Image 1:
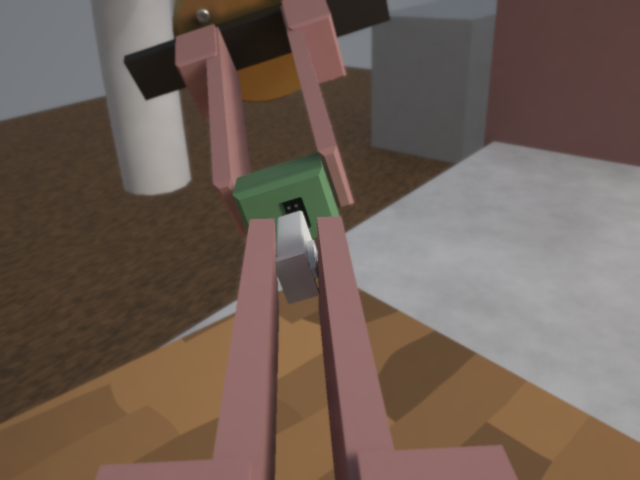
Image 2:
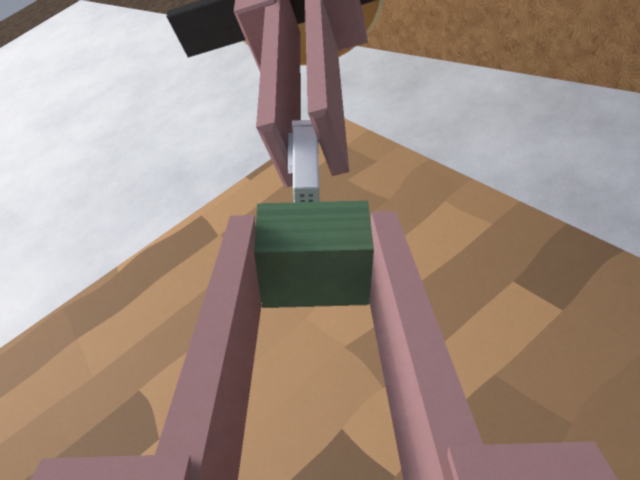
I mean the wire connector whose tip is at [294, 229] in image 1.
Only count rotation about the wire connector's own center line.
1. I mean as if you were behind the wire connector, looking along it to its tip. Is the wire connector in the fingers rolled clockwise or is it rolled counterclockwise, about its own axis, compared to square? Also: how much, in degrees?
counterclockwise, 16 deg

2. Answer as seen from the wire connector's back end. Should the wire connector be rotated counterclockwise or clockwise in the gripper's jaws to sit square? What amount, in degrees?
clockwise, 16 deg
